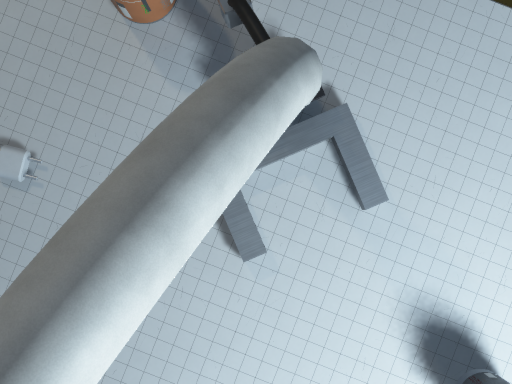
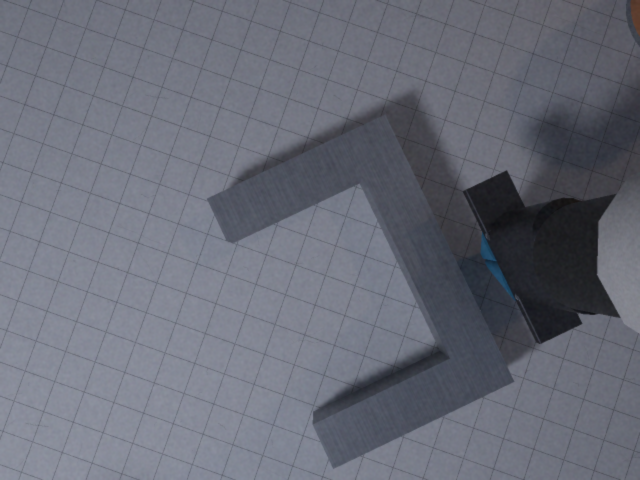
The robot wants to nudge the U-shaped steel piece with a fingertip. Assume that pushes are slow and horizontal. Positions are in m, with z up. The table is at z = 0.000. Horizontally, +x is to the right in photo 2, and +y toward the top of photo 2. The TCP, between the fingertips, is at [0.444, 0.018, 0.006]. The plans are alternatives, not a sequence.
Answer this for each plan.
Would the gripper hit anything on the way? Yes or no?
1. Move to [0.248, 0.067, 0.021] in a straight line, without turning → Yes
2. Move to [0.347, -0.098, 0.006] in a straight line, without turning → Yes
